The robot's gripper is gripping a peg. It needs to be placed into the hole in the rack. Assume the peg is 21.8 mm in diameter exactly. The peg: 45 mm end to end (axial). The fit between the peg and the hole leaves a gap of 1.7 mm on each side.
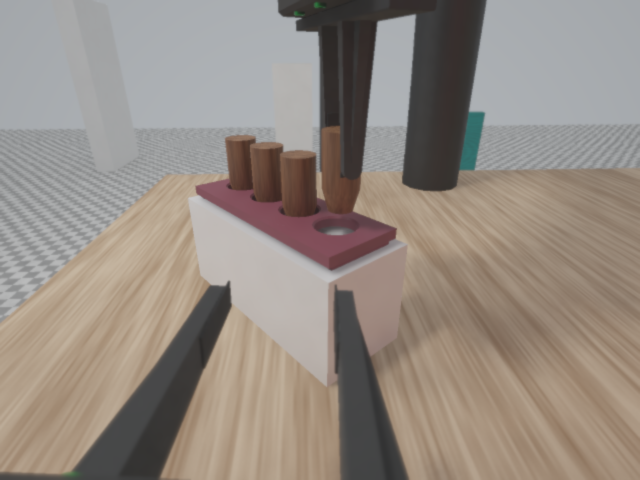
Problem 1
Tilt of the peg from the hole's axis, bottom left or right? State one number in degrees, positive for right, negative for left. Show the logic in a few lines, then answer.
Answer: Bottom at (340, 209)
10 mm back along its center line: (340, 192)
If it were straight, that would be at (340, 192)
The difference has a component of 0.0 px right
At about 1.78 px/mm, that's 0.0 / 1.78 = 0.0 mm
Its upper end leans asin(0.0 / 10) = 0° that way
Answer: 0

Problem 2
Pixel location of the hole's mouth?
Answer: (335, 224)

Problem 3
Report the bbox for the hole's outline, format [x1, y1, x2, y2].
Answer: [314, 216, 357, 234]

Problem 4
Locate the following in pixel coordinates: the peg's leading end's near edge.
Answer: (340, 214)

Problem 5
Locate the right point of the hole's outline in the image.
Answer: (357, 225)

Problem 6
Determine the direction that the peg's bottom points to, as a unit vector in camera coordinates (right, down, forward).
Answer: [0.00, 0.90, 0.44]

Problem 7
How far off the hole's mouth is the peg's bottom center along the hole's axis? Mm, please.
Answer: 8.2 mm

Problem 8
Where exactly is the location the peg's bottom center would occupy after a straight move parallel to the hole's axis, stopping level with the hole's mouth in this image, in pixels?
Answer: (340, 222)

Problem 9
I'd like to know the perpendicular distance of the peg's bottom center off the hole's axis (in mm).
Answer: 4.2 mm
